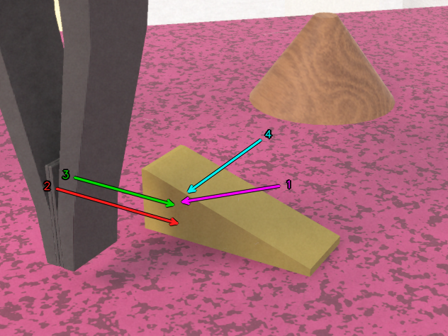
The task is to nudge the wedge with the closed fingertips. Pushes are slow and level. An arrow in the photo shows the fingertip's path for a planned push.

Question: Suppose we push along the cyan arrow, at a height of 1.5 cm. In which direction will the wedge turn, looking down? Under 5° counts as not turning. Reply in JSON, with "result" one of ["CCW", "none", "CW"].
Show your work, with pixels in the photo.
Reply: The push goes from [260, 140] to [188, 191].
In the photo, it goes mostly left.
The center of mass is at [219, 209]. Projected to the push's height, it's at [219, 192].
The push's line passes above the center of mass.
Pushing left, above the center of mass, turns it counterclockwise.
Answer: {"result": "CCW"}
